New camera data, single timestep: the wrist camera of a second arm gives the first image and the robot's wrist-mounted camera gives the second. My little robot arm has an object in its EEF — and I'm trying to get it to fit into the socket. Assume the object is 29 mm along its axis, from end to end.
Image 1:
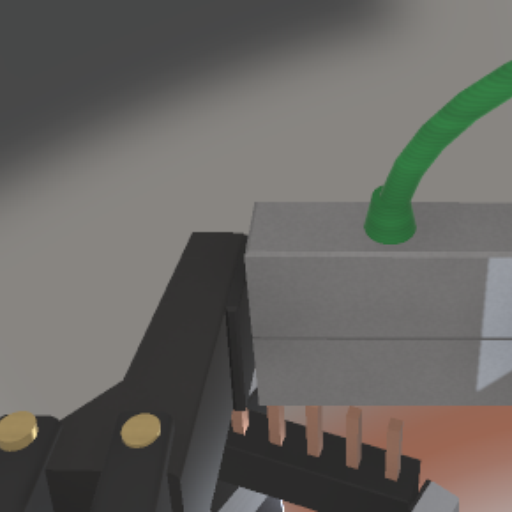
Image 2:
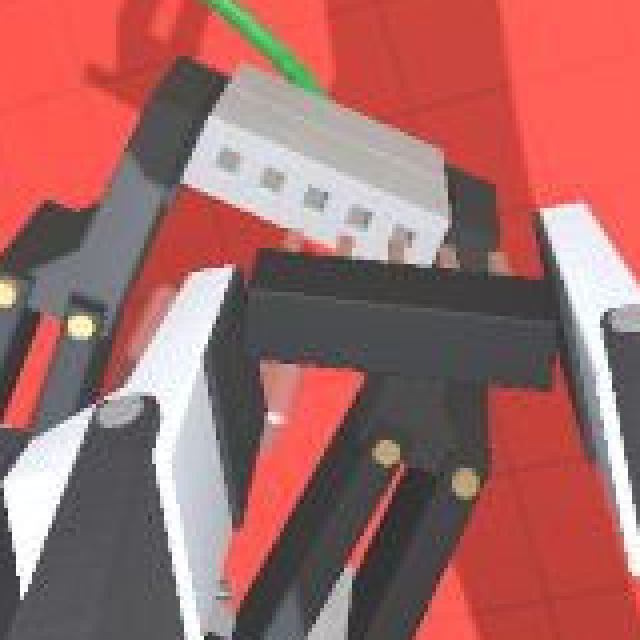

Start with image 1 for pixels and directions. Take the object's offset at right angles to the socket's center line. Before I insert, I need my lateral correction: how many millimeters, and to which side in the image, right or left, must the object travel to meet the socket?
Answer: 13.5 mm, right
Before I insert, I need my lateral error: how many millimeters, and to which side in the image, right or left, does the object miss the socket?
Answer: 13.5 mm, left
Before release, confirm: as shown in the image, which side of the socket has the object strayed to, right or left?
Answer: Left
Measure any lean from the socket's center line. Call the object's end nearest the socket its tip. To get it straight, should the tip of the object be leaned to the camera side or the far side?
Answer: Lean it 1.5° to the far side.
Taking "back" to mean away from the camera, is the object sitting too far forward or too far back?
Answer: too far back
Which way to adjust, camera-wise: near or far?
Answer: Near.
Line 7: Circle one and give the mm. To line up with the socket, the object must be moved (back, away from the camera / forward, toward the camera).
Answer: Forward, toward the camera, 3.1 mm
